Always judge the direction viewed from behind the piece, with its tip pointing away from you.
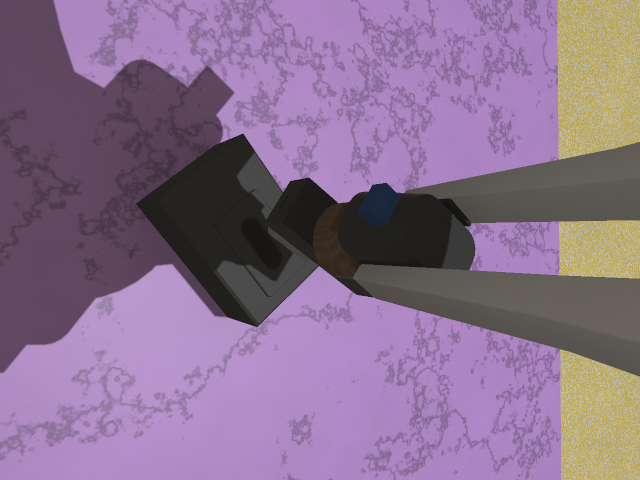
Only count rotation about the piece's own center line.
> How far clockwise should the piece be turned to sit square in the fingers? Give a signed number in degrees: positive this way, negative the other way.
4
